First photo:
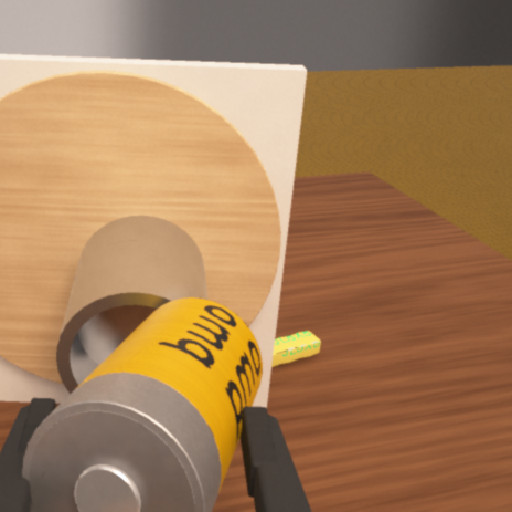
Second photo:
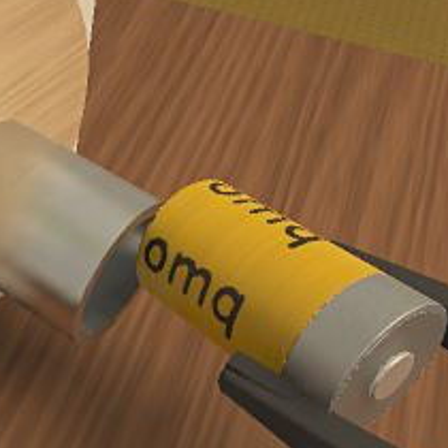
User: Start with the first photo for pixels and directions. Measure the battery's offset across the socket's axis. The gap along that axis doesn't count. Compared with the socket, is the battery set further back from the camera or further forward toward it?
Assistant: Further forward
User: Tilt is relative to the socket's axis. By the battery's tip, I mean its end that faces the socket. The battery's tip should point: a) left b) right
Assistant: a
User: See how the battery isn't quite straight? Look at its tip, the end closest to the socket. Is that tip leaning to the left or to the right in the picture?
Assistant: Right
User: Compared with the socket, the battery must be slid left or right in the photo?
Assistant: Left
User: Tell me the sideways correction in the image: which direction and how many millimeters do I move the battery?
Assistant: Left, 16.3 mm
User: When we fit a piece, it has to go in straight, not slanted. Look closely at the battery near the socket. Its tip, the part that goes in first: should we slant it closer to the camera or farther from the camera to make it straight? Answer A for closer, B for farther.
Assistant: A
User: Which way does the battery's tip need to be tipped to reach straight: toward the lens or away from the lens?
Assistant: Toward the lens, by 14.3°.
